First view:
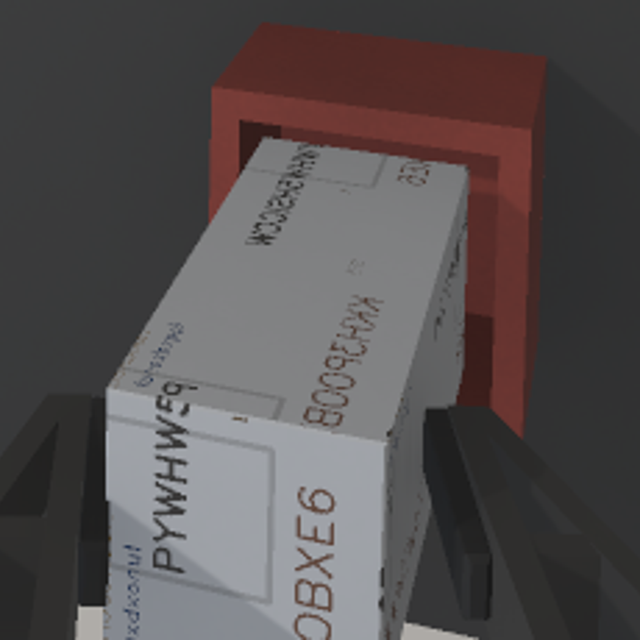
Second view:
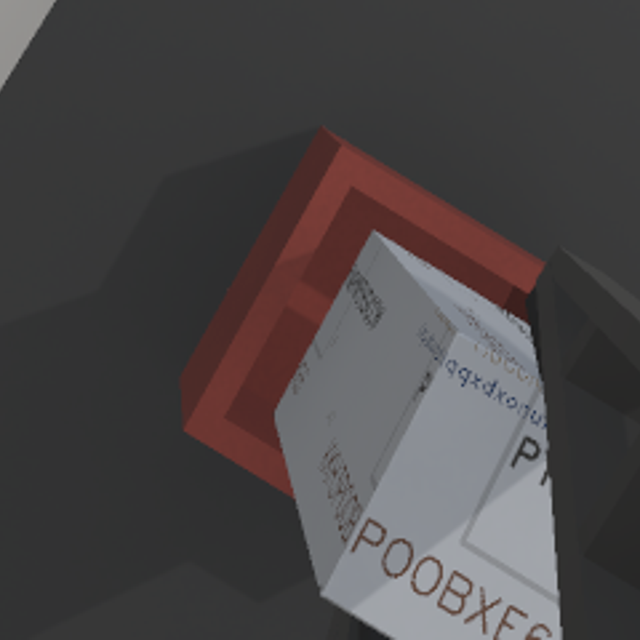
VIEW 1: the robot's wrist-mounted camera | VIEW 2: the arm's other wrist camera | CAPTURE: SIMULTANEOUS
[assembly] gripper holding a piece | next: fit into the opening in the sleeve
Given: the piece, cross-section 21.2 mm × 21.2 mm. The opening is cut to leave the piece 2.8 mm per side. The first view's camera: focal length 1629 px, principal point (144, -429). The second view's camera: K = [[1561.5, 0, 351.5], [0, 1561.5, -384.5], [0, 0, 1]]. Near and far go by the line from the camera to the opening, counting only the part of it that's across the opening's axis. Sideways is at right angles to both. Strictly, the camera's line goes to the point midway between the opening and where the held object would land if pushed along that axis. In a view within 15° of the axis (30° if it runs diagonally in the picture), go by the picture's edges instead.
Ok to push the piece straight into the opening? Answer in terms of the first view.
Yes. It's lined up and straight, so push it straight in.
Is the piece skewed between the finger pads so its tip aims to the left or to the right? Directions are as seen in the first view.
Right
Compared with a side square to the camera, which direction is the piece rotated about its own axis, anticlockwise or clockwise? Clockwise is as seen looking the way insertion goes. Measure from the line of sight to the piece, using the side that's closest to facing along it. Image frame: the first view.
Anticlockwise
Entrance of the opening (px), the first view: (362, 265)
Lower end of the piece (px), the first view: (362, 251)
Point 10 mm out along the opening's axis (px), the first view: (344, 310)
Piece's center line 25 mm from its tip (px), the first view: (312, 376)
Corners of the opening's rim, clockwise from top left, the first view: (239, 119), (499, 156), (490, 416), (233, 367)
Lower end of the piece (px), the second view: (407, 371)
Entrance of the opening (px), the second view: (394, 364)
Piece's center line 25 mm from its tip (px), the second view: (449, 437)
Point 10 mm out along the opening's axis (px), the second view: (409, 388)
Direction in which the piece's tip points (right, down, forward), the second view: [-0.12, 0.22, 0.97]
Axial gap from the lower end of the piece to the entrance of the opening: 0.02 cm
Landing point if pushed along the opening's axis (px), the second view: (407, 370)
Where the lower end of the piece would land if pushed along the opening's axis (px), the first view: (362, 250)
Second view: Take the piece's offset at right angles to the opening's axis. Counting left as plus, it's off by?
-0.7 mm
